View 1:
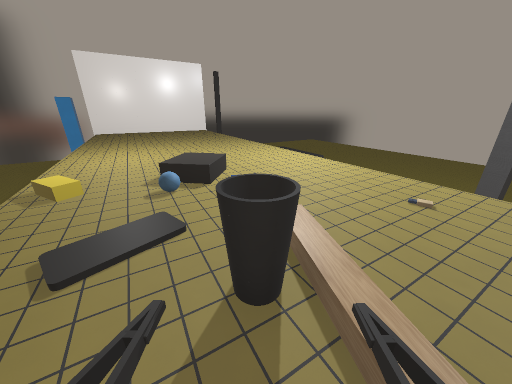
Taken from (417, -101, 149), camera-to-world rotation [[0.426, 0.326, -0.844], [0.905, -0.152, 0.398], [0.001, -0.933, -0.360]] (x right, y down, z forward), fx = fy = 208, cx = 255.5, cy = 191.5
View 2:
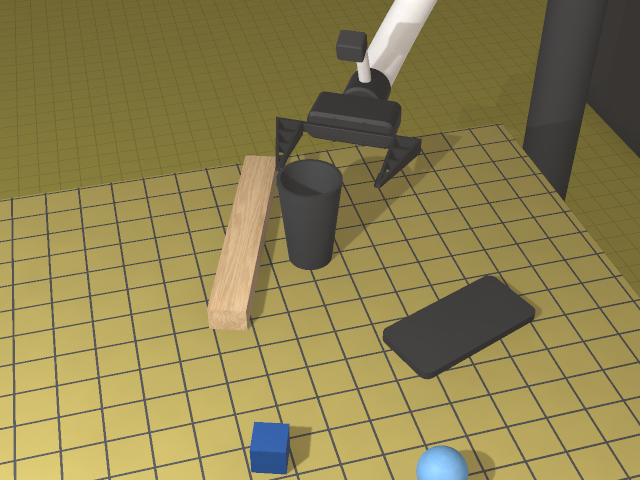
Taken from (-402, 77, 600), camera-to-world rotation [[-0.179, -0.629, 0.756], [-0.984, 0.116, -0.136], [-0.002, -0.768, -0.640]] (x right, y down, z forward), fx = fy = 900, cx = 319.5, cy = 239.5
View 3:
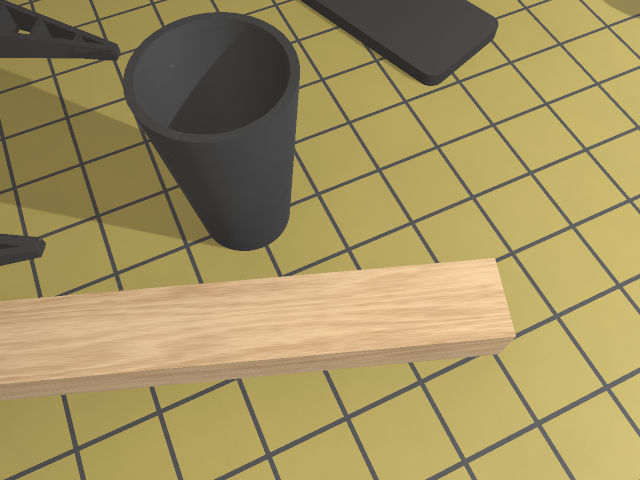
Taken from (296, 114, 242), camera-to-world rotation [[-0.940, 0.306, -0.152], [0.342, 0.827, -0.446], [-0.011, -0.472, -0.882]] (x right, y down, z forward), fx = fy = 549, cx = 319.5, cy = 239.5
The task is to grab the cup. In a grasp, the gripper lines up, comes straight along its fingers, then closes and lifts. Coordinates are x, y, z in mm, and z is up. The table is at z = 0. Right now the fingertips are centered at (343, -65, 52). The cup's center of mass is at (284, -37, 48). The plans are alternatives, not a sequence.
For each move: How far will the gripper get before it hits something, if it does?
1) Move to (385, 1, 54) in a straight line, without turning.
All the way
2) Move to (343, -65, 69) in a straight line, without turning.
All the way
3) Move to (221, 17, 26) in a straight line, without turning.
About 100 mm
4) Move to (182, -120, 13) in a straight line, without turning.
About 61 mm
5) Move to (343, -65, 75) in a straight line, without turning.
All the way
